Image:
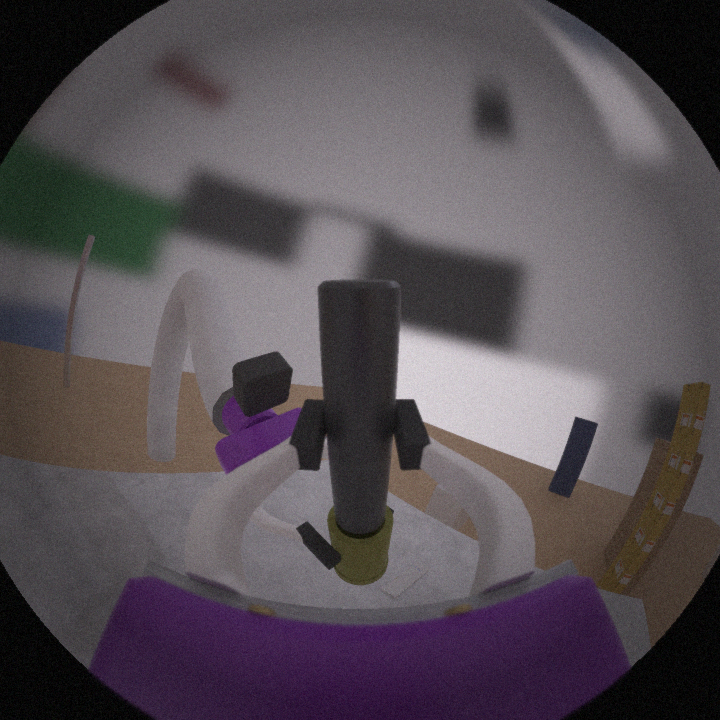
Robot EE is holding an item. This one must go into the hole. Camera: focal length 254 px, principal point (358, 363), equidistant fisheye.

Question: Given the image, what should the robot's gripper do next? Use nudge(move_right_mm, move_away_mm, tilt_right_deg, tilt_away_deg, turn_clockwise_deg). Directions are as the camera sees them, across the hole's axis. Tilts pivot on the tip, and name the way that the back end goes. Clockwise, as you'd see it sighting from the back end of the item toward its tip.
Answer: nudge(0.1, -0.1, 0, 0, 0)

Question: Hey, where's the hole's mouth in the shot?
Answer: (360, 518)

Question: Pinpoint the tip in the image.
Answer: (360, 515)

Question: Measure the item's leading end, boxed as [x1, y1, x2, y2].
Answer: [338, 499, 381, 532]

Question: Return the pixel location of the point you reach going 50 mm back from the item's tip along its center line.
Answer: (359, 457)

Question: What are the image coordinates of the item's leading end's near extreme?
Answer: (360, 532)

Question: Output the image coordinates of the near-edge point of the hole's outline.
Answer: (360, 539)

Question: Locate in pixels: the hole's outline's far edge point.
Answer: (360, 500)

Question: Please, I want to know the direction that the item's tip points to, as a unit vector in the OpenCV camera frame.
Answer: [0.01, 0.94, 0.35]

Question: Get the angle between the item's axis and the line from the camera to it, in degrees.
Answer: 35.1 degrees

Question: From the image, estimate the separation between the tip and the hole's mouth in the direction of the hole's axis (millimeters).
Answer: 4 mm

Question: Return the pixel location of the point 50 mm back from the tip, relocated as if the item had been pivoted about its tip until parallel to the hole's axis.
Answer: (359, 458)

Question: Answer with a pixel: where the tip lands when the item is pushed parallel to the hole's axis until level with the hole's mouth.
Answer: (360, 518)

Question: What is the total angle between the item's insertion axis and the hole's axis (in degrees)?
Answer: 0.2 degrees
